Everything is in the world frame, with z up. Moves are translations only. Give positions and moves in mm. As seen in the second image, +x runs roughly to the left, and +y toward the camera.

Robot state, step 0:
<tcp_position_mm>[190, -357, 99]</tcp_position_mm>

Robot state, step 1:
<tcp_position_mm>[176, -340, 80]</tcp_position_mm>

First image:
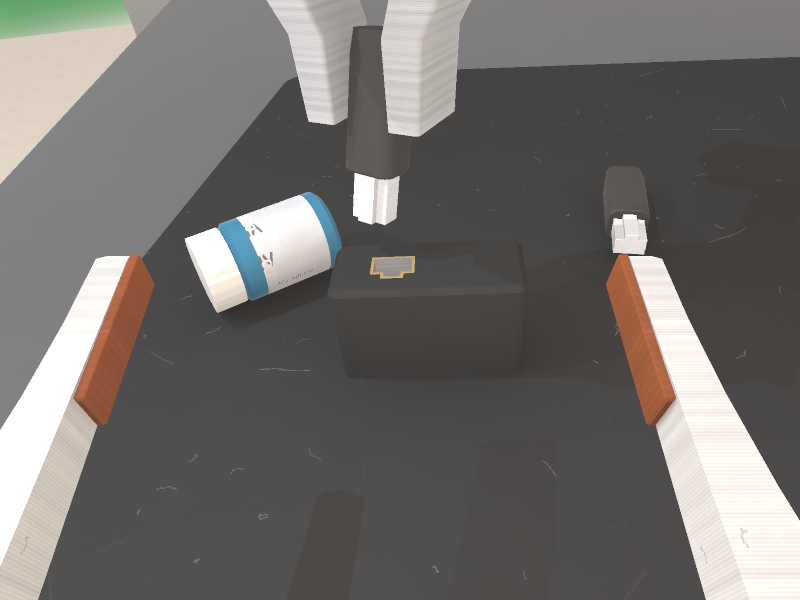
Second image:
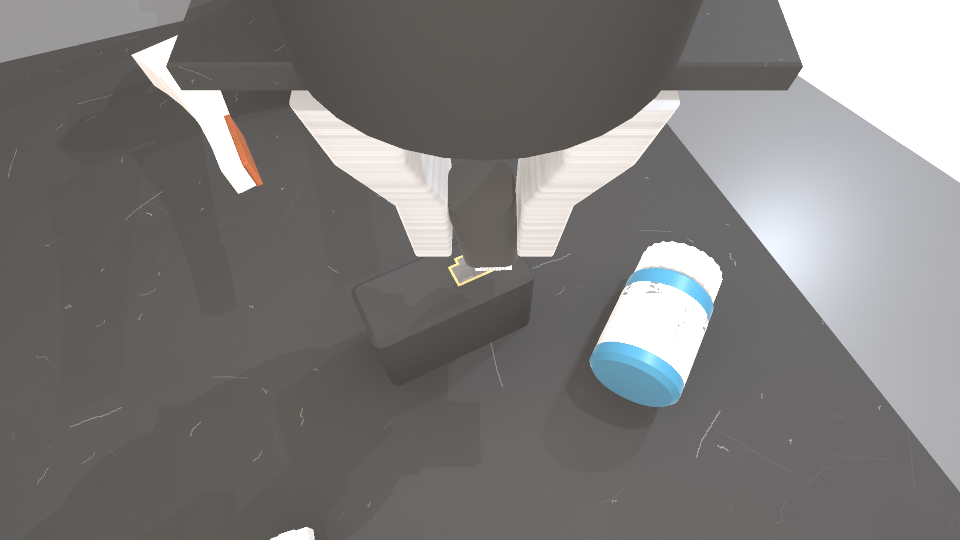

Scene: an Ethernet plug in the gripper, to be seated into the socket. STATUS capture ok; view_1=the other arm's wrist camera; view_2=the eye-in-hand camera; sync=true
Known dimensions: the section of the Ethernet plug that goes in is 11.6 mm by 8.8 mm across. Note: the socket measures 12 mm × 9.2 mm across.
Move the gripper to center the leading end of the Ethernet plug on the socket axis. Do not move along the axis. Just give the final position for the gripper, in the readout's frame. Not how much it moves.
[184, -345, 80]
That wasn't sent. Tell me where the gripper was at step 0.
[190, -357, 99]
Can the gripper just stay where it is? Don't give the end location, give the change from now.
[0, 0, 0]
